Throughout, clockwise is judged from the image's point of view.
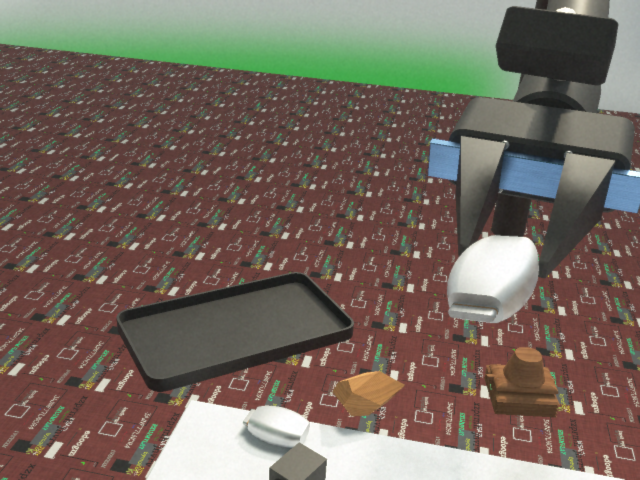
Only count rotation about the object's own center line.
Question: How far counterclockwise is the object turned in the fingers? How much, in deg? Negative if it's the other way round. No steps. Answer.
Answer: +14
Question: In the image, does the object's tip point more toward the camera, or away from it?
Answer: toward
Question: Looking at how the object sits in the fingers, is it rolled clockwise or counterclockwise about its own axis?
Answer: counterclockwise
